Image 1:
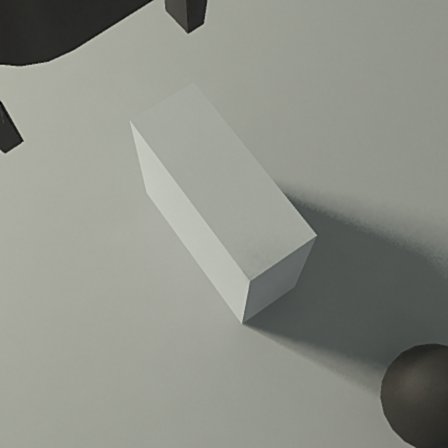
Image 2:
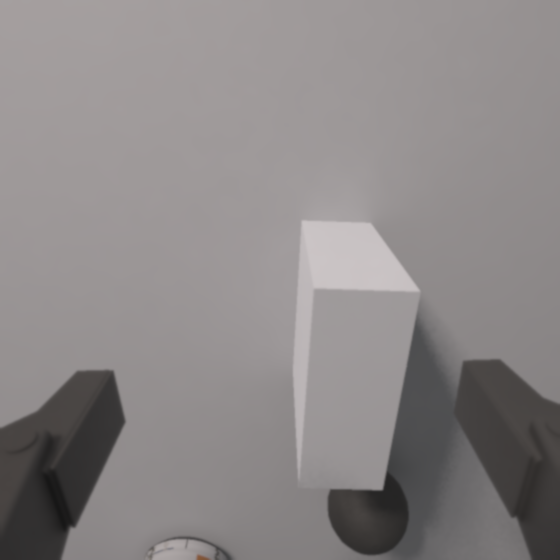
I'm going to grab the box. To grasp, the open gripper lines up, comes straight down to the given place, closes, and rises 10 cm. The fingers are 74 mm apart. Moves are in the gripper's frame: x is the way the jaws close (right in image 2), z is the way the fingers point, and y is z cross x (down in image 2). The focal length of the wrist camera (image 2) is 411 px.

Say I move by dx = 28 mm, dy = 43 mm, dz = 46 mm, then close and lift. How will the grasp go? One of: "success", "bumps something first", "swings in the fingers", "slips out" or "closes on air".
closes on air

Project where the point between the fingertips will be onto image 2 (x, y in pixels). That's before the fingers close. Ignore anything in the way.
[365, 403]
